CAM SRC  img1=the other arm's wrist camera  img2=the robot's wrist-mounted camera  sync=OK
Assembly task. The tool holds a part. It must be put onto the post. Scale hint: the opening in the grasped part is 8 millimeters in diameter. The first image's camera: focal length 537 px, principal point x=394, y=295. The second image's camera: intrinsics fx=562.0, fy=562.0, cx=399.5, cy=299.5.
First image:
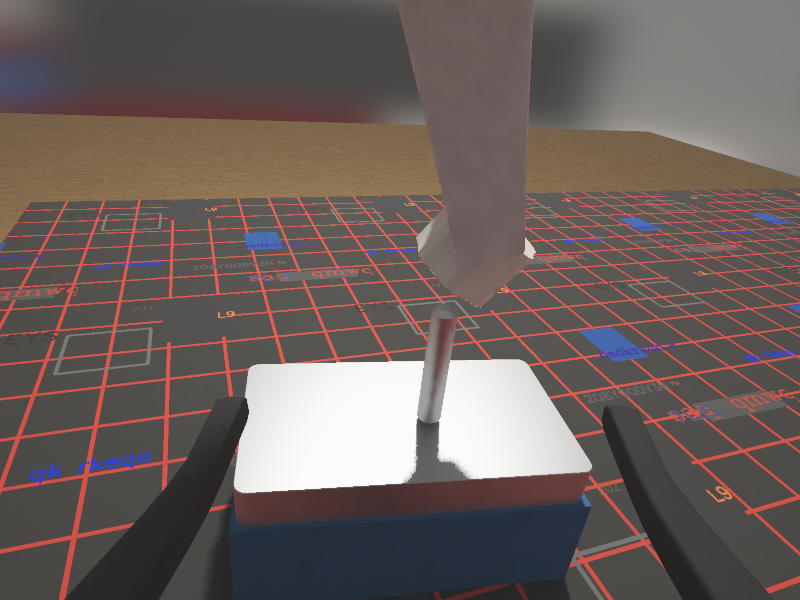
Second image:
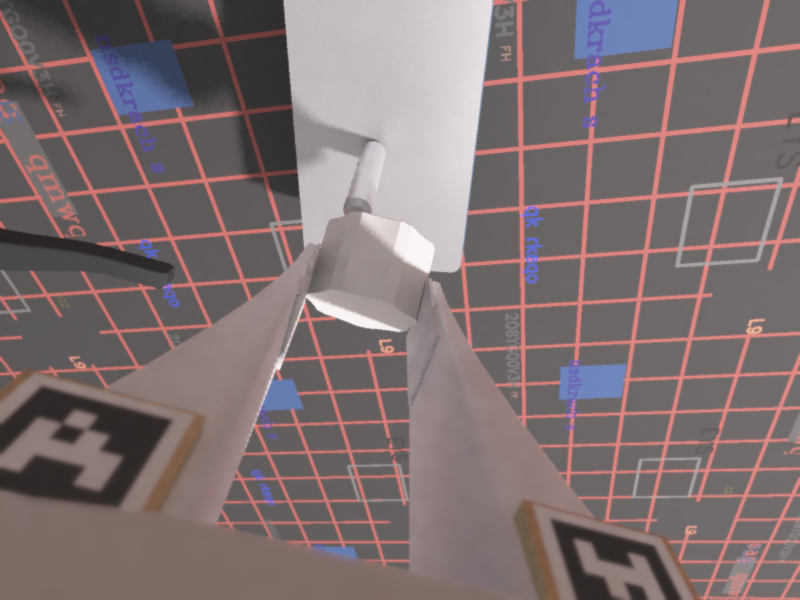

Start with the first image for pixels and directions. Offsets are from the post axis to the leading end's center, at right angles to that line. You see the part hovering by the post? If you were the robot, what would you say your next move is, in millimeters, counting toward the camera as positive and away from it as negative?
+7.8 mm
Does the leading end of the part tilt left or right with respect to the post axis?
Left
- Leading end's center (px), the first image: x=450, y=271
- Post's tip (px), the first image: x=445, y=307
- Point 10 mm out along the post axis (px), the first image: x=450, y=275
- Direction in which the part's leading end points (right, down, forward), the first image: [-0.64, 0.65, 0.41]
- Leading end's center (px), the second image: x=381, y=238
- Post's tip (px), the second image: x=356, y=213
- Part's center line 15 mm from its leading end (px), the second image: x=366, y=292
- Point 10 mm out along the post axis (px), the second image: x=351, y=232
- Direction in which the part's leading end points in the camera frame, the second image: [0.23, -0.92, 0.31]
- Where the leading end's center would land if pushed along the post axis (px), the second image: x=384, y=223
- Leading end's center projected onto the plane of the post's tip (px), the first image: x=447, y=295
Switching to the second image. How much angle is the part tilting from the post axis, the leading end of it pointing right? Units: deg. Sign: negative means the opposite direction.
2
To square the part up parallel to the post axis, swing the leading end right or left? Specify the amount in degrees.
2° left
